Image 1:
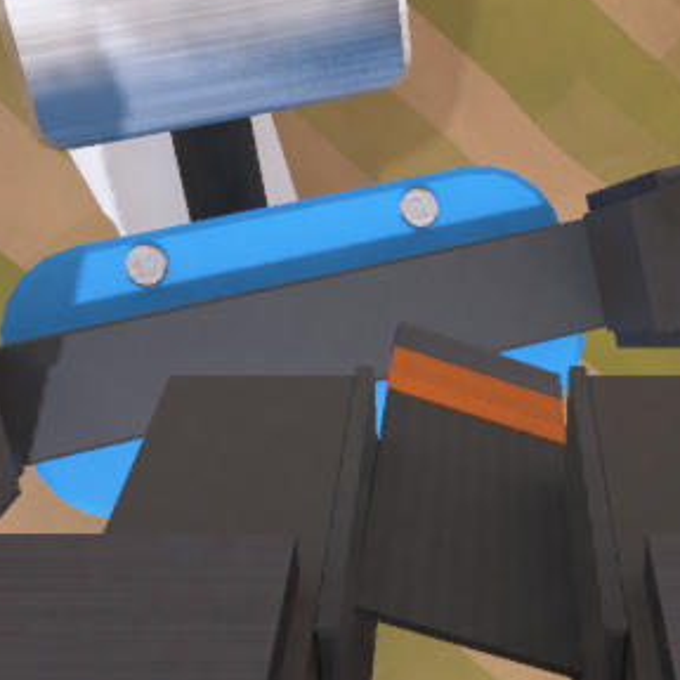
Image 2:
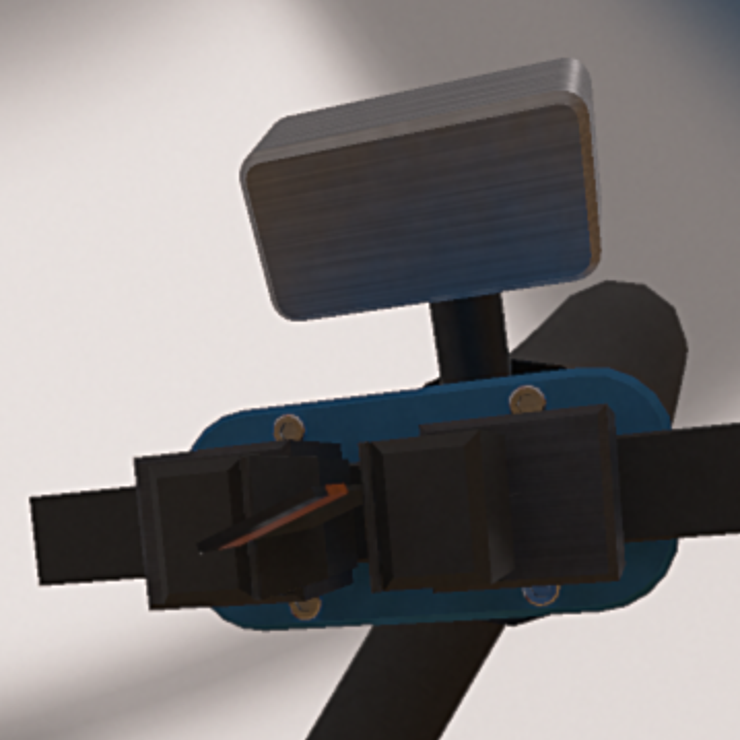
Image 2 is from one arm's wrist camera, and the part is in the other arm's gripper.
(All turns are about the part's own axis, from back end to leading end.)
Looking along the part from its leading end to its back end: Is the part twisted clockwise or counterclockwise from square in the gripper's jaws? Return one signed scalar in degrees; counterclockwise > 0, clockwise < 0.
19.6

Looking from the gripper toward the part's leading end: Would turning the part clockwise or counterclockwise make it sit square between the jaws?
counterclockwise

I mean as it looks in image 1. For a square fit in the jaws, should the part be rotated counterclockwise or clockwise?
counterclockwise

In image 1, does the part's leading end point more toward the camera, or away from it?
away

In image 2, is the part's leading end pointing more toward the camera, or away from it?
toward
